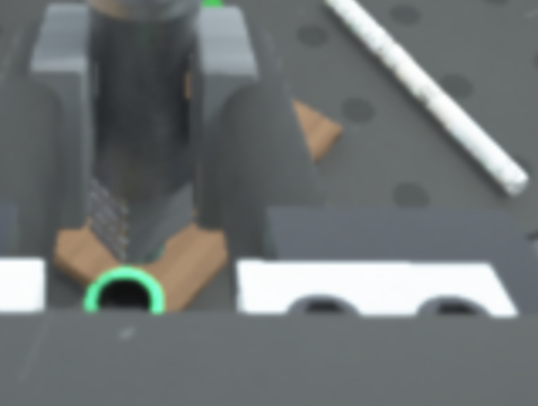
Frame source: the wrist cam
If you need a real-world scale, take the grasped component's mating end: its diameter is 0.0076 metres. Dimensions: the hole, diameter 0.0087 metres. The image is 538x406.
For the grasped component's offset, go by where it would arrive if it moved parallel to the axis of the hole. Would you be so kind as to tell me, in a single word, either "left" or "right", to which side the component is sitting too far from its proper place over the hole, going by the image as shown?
right

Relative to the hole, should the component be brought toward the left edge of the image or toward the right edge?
It should be brought toward the left edge.

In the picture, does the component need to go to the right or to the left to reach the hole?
It needs to go to the left.

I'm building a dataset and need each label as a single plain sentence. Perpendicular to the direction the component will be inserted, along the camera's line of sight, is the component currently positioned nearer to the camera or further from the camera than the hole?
It is positioned further from the camera.

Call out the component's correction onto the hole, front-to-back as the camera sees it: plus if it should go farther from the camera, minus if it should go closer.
-3.9 mm
